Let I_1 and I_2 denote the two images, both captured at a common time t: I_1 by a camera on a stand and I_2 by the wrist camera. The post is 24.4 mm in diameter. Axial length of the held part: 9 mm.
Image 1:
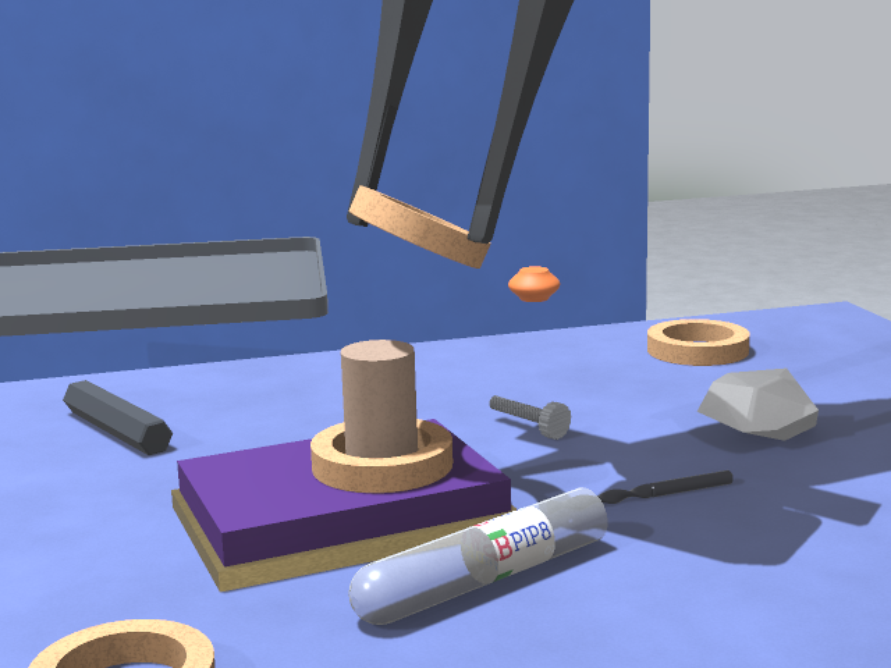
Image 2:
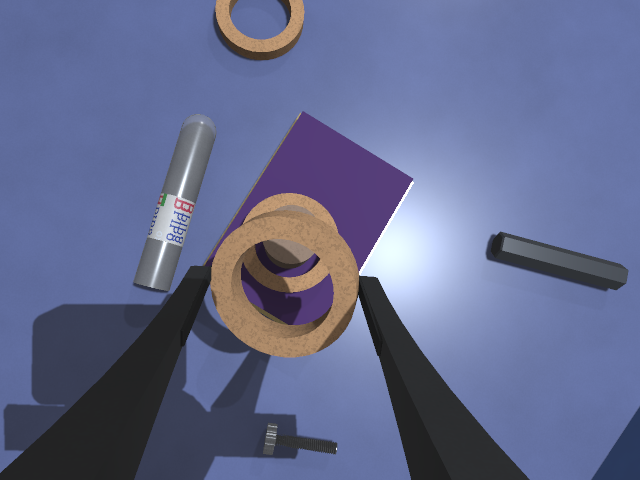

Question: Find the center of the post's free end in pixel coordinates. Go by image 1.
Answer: (377, 350)

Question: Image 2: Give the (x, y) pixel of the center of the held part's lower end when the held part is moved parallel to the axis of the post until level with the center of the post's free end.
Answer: (286, 281)

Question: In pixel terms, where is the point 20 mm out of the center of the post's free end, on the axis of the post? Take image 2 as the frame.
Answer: (293, 227)

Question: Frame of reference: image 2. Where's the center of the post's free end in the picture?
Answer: (291, 234)

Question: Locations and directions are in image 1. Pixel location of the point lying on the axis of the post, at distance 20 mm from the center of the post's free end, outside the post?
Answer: (374, 291)

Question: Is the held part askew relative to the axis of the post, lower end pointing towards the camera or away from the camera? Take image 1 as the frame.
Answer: towards

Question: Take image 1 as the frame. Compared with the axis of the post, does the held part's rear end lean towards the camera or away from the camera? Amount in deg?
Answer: away, 7.9 degrees

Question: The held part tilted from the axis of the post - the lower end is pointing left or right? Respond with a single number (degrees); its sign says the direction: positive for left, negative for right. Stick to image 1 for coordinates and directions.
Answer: 25.7

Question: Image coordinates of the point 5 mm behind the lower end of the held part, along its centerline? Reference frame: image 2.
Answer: (284, 284)

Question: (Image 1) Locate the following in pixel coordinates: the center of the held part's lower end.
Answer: (414, 240)

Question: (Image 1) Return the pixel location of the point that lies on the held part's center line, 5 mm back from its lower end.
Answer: (420, 226)

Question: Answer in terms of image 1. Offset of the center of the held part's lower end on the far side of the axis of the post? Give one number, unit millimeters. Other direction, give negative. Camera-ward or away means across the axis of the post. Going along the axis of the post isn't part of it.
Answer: 13.8

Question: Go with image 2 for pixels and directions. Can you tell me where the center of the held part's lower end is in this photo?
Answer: (288, 279)

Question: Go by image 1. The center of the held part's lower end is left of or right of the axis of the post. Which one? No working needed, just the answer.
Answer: right

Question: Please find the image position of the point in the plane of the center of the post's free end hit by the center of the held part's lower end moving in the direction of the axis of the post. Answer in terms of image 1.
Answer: (417, 337)

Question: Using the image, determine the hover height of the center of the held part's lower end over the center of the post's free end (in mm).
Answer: 33.7 mm
